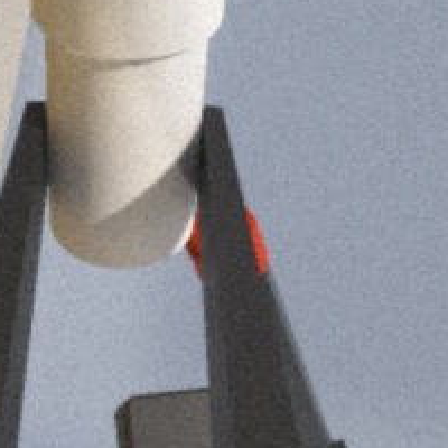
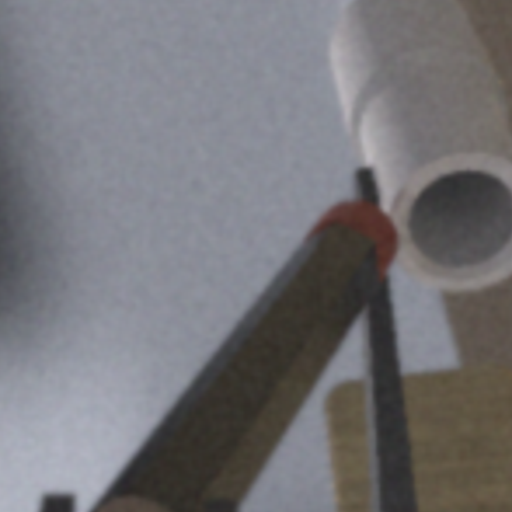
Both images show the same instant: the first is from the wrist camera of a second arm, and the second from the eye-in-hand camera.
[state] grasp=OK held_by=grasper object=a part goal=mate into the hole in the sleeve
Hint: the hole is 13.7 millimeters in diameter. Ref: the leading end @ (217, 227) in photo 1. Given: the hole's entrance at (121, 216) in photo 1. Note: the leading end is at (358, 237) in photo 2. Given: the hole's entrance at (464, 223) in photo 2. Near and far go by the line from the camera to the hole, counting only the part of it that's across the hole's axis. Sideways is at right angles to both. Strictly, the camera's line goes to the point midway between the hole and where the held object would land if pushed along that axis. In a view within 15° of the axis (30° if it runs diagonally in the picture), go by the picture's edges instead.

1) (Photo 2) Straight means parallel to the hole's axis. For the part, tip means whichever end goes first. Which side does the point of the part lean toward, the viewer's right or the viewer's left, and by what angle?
The viewer's right, 16°
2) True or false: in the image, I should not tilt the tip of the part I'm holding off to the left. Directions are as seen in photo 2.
False
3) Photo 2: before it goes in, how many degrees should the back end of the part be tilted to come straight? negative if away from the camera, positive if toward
-13°
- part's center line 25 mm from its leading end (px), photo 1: (256, 323)
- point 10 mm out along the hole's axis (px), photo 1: (119, 270)
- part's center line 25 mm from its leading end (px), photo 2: (304, 313)
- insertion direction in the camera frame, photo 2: [0.04, -0.52, 0.85]
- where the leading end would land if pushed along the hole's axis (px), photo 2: (355, 223)
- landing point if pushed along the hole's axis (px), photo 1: (219, 206)
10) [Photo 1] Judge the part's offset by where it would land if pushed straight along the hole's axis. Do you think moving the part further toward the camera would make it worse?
No
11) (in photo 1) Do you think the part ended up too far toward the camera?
No
